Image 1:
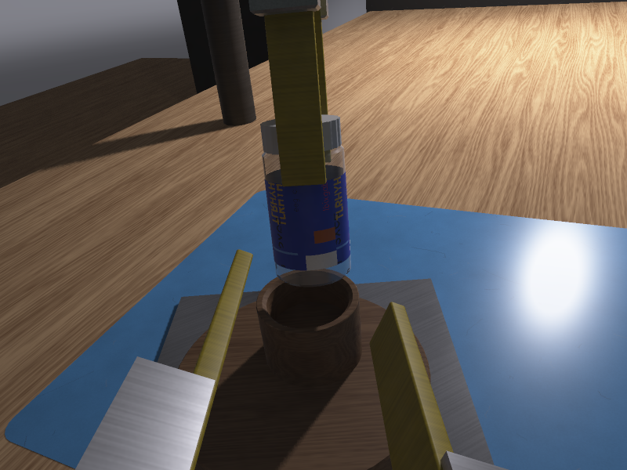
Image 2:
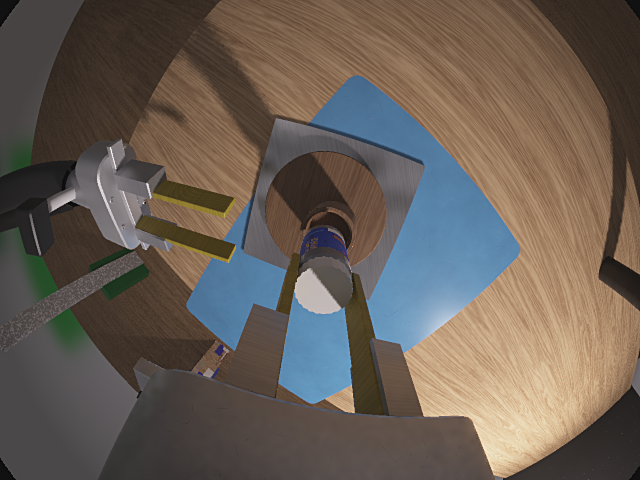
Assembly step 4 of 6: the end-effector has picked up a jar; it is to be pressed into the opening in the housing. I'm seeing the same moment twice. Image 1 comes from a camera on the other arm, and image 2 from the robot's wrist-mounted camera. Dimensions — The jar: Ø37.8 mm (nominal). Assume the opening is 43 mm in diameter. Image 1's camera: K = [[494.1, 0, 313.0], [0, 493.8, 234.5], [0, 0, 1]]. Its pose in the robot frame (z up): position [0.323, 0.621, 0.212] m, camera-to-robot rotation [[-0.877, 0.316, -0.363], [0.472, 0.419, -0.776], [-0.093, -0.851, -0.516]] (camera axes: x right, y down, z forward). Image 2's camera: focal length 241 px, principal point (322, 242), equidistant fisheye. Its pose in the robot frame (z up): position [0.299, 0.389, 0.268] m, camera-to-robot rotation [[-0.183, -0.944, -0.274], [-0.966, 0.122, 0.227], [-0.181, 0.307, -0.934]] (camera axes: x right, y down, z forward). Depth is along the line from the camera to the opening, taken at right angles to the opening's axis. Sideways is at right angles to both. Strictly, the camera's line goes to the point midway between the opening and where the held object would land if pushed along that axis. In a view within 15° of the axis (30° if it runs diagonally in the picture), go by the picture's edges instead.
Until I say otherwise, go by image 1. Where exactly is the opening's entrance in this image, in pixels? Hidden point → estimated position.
(307, 297)

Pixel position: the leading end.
(313, 271)

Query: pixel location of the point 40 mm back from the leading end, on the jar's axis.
(306, 195)

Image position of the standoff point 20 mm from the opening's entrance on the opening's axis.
(303, 265)

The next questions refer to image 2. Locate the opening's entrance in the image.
(327, 234)

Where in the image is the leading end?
(323, 244)

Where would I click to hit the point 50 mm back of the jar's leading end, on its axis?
(323, 271)

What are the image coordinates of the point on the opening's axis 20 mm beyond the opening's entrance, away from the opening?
(323, 240)

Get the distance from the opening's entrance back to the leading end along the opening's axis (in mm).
15.2 mm

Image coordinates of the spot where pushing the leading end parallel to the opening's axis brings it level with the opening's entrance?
(326, 239)

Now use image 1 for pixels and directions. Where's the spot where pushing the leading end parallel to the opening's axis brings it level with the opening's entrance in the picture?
(316, 295)

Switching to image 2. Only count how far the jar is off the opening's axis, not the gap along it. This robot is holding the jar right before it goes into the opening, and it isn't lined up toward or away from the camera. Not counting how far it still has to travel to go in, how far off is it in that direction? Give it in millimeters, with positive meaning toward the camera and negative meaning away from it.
-4.6 mm

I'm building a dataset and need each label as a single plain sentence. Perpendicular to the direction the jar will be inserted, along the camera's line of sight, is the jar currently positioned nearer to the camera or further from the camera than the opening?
It is positioned further from the camera.

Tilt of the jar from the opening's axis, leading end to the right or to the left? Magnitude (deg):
Left, 11°

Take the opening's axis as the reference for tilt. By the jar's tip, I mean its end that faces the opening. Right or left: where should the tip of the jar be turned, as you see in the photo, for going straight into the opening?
right
